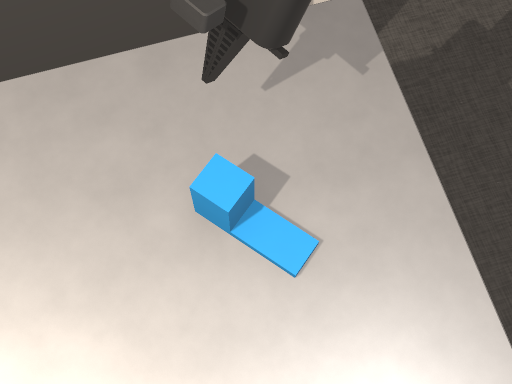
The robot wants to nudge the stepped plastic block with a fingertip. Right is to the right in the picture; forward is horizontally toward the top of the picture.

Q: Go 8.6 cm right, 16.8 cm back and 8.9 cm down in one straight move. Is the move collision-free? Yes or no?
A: No
